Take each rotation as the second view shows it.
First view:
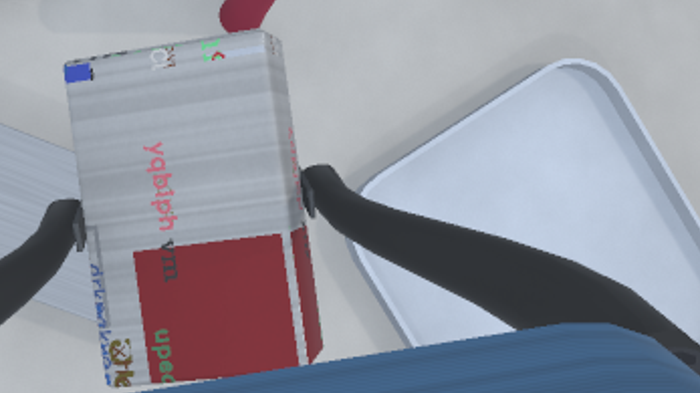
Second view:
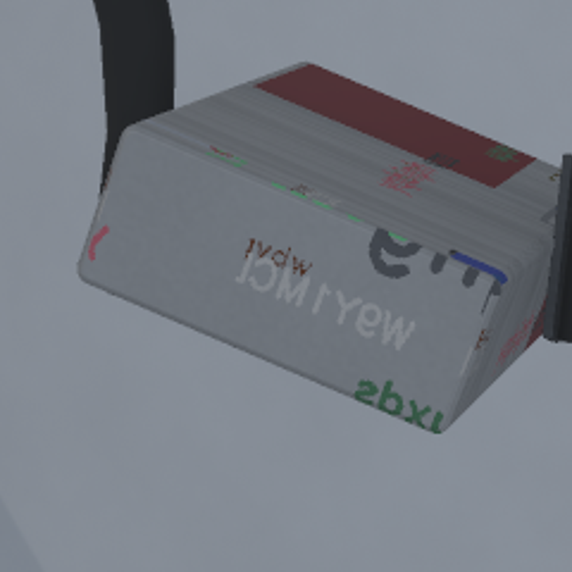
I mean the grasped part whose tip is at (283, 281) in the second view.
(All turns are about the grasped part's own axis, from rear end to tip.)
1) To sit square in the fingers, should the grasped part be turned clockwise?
no
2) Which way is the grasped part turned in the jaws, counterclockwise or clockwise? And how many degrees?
clockwise, 18 degrees
